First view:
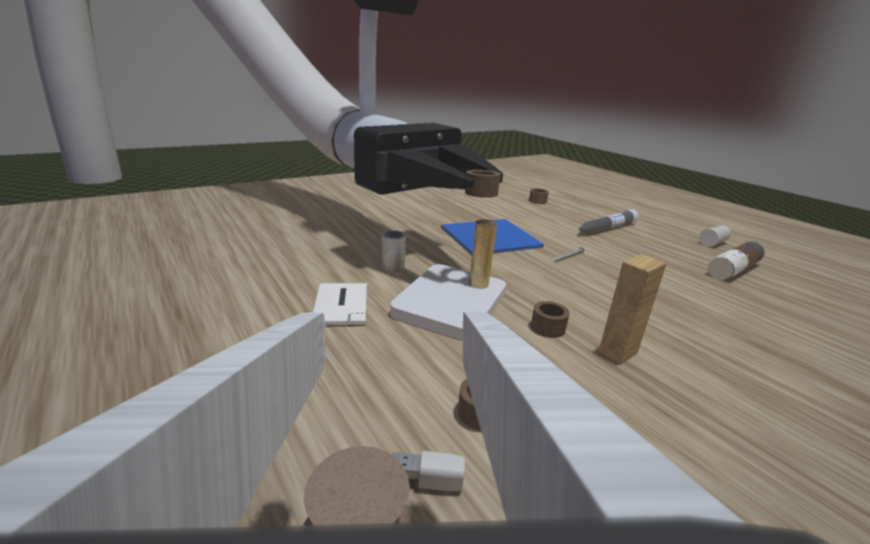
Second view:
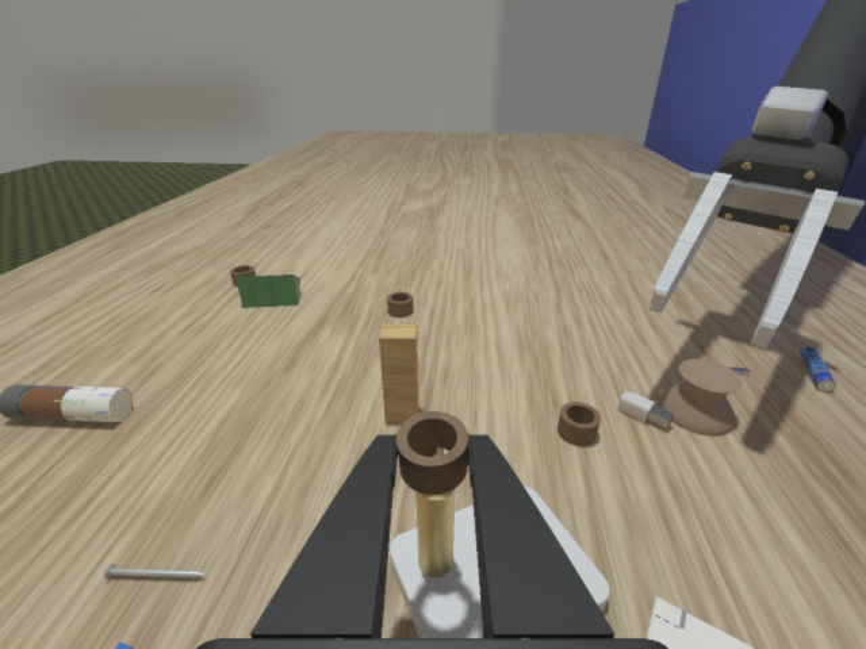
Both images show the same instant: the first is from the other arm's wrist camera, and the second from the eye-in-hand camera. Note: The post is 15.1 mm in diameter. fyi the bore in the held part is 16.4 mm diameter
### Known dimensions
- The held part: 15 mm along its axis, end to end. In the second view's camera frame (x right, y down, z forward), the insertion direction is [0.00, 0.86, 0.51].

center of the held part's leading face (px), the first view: (481, 194)
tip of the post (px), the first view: (486, 222)
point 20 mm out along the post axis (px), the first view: (489, 195)
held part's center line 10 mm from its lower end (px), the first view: (482, 179)
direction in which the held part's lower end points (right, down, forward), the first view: [-0.05, 0.93, 0.37]
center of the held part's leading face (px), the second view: (433, 466)
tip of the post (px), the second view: (435, 483)
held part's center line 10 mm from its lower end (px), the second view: (432, 446)
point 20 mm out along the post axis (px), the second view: (436, 445)
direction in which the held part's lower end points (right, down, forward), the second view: [0.04, 0.83, 0.56]
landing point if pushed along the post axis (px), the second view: (433, 501)
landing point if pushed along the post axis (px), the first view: (478, 219)
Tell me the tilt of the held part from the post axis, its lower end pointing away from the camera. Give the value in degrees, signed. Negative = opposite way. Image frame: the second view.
4
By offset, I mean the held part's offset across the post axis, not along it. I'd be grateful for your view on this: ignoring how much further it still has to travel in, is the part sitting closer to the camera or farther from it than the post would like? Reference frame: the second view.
closer
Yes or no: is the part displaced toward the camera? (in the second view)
Yes
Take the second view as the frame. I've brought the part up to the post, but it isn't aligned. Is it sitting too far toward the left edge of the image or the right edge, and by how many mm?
The left edge, 0.8 mm
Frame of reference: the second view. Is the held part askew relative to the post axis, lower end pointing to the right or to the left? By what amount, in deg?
right, 2°
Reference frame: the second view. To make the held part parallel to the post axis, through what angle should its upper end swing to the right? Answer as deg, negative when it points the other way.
2
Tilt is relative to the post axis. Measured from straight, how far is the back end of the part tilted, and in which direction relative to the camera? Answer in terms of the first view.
4°, away from the camera
